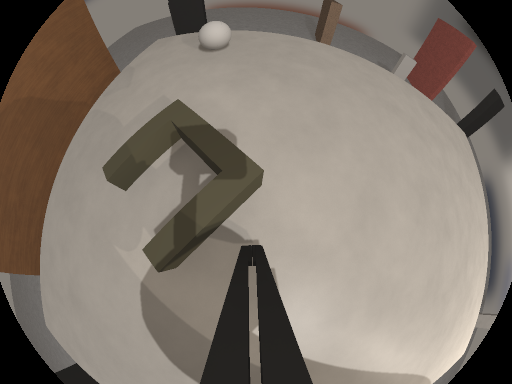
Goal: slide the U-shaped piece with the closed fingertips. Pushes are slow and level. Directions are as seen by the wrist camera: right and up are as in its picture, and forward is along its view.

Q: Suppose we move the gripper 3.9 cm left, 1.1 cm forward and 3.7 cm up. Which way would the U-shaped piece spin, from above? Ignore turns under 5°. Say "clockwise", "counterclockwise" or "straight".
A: straight

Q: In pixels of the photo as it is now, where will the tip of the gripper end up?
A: [203, 196]
